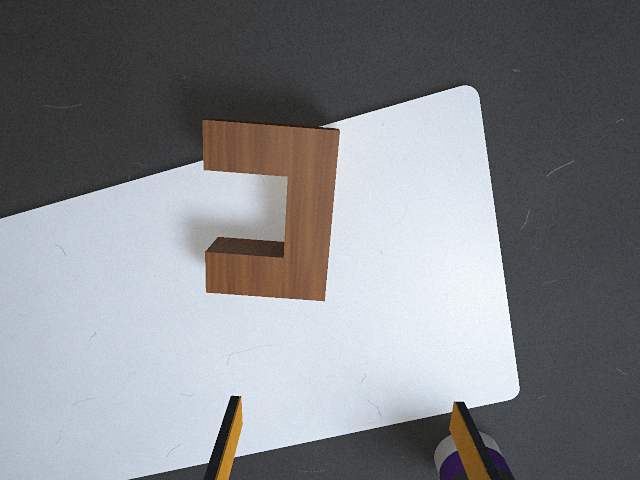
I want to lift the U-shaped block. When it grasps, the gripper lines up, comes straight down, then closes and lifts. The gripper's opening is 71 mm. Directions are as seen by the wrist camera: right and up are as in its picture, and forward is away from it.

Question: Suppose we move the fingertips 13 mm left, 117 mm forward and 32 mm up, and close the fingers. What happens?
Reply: A finger hits the U-shaped block on the way in.

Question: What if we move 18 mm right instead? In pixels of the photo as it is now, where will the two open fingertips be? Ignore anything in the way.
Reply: (294, 410) and (503, 415)

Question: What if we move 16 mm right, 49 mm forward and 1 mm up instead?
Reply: (298, 361) and (450, 365)

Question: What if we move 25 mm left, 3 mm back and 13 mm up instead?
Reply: (165, 374) and (379, 380)

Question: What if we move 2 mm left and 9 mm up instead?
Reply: (236, 383) and (445, 388)

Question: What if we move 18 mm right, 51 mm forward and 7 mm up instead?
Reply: (302, 347) and (453, 351)

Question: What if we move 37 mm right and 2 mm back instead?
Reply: (351, 412) and (563, 417)

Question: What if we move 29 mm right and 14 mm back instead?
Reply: (329, 431) and (565, 437)

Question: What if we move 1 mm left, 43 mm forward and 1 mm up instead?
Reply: (259, 365) and (417, 369)
